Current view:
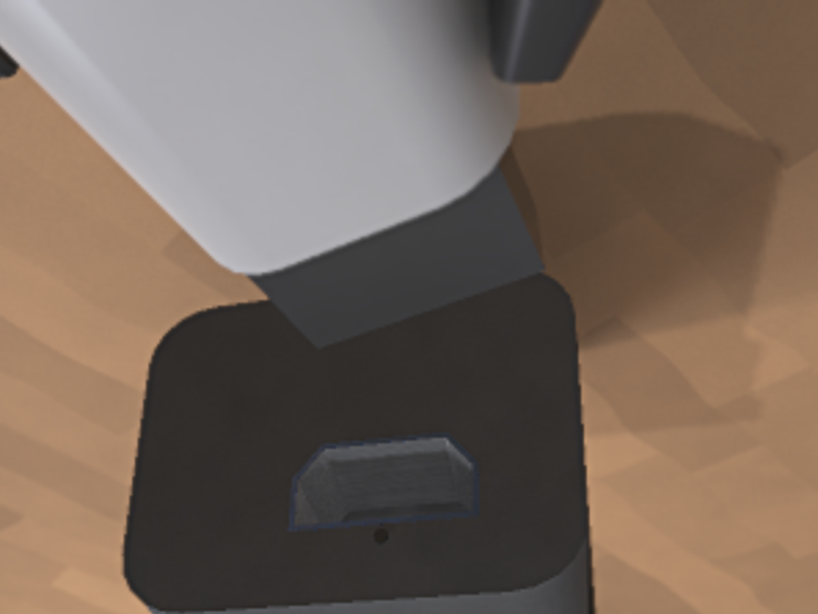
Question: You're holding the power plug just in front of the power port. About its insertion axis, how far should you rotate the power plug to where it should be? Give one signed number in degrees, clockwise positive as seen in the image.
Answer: +4°

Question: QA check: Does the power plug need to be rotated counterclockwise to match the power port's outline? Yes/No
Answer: No

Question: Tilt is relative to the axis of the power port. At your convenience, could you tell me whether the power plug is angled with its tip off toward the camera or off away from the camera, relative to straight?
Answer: Away

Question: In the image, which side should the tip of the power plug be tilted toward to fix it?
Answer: Left

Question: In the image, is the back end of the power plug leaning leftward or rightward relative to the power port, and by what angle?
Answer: Leftward, 15°

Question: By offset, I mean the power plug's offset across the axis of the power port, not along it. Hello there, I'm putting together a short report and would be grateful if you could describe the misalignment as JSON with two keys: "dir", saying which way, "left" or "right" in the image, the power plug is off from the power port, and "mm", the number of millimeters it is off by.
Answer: {"dir": "right", "mm": 10.7}
